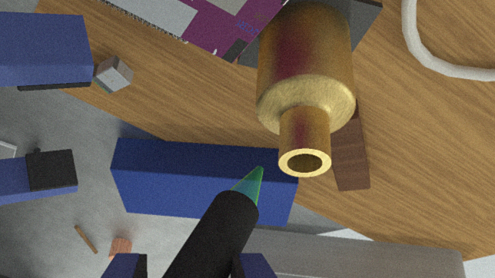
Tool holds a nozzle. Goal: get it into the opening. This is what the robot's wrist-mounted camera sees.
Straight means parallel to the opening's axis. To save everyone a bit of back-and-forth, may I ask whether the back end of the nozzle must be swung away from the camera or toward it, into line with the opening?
Away
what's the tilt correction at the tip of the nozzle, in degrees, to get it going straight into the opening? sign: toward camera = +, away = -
+22°
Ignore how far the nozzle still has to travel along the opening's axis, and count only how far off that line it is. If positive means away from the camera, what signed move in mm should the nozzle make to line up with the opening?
+34.7 mm
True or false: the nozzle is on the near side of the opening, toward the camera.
True
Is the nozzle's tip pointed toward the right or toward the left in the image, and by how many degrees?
Toward the right, 15°
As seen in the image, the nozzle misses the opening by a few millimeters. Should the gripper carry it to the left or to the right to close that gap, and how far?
To the right, 15.9 mm
